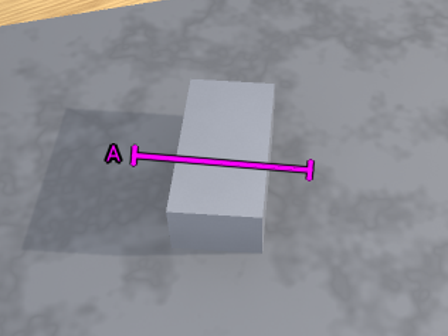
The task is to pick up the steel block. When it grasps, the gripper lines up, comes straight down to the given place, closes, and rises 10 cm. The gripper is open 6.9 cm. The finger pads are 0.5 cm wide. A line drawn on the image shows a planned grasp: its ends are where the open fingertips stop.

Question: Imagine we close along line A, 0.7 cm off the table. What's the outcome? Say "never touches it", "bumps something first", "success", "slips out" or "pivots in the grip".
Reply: success
